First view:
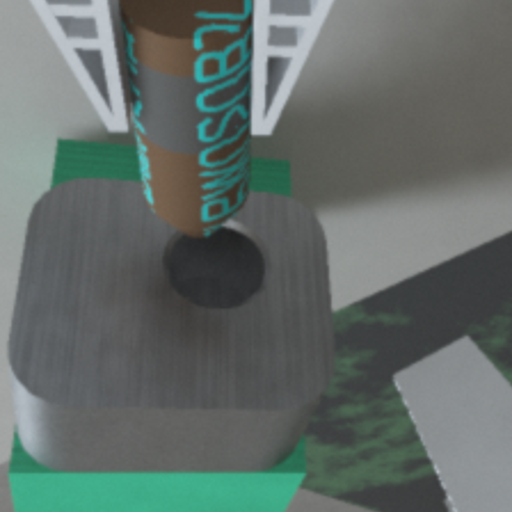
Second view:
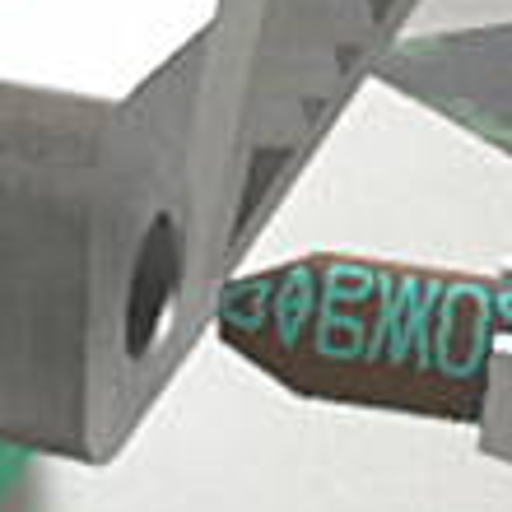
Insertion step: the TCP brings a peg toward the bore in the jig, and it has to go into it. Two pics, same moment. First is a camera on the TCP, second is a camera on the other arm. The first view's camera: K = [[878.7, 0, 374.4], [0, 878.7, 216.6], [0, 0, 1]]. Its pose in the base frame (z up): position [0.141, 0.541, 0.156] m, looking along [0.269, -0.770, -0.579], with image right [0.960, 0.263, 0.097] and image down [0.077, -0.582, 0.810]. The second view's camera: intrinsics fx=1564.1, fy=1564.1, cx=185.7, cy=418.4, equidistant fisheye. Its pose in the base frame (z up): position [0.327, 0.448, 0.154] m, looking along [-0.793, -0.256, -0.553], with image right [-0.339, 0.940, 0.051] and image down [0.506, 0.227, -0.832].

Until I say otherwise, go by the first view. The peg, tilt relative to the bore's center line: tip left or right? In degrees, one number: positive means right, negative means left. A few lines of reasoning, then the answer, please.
Tip at [198, 222]
50 mm back along its center line: [189, 34]
If it were straight, that would be at [233, 37]
The difference has a component of 44.0 px left
At about 6.6 px/mm, that's 44.0 / 6.6 = 6.7 mm
Its back end leans asin(6.7 / 50) = 8° that way, so its tip points right
Answer: 8

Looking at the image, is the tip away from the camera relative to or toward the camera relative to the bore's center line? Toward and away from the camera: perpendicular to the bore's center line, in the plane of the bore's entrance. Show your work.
The first view: tip at [198, 222], bore at [218, 261]
The second view: tip at [221, 310], bore at [156, 286]
Let g be the gap along the axis, d the offset away from the first view's camera, and s the offset to the right in the first view
s ≈ -5.4 mm
In the first view it looks 6.9 mm out along the axis: 0.55 g + 0.83 d + 0.02 s = 6.9
In the second view it looks 9.0 mm out along the axis: 0.96 g + 0.11 d - 0.27 s = 9.0
Solving: g = 7.5 mm, d = 3.5 mm
Answer: Away

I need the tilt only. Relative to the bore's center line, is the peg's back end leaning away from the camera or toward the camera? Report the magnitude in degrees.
1° toward
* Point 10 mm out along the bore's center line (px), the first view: [224, 234]
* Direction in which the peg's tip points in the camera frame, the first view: [-0.13, 0.59, 0.80]
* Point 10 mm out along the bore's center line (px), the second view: [229, 302]
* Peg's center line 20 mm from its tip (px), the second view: [371, 333]
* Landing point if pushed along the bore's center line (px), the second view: [168, 299]
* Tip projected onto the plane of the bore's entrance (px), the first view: [194, 243]

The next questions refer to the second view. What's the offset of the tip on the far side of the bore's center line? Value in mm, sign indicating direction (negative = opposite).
6.3

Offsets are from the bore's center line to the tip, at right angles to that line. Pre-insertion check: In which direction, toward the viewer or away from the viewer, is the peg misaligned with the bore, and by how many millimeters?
Away from the viewer, 6.3 mm
